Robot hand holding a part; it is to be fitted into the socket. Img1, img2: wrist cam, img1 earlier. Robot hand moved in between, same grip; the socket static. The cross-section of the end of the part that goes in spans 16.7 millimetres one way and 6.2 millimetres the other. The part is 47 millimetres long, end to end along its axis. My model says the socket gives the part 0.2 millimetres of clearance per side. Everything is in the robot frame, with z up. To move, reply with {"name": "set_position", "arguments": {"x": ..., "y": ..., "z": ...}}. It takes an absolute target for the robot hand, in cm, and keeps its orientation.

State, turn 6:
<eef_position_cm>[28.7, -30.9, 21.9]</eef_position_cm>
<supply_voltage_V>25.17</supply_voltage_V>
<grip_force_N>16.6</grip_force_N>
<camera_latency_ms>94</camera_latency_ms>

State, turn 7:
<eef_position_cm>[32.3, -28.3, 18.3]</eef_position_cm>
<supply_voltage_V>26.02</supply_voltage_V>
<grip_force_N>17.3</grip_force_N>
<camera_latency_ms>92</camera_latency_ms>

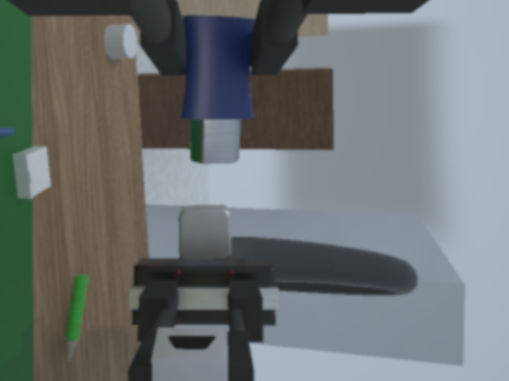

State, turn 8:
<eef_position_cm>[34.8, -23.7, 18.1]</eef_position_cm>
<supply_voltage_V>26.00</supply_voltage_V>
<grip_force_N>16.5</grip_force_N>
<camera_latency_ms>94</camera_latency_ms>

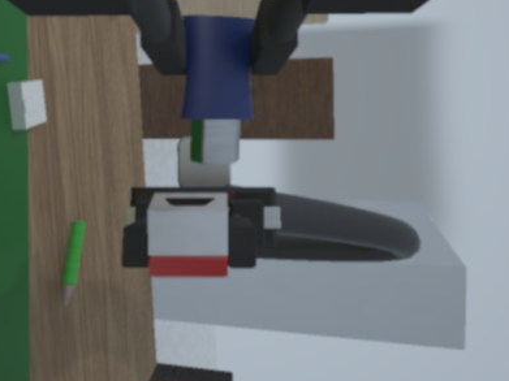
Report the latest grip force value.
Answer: 16.5 N
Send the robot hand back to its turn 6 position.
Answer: {"name": "set_position", "arguments": {"x": 28.7, "y": -30.9, "z": 21.9}}
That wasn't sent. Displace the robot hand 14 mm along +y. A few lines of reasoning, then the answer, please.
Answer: Now at [34.8, -23.7, 18.1]
Move by [0.0, 1.4, 0.0]
x: 34.8 + 0.0 = 34.8
y: -23.7 + 1.4 = -22.3
z: 18.1 + 0.0 = 18.1
So: {"name": "set_position", "arguments": {"x": 34.8, "y": -22.3, "z": 18.1}}
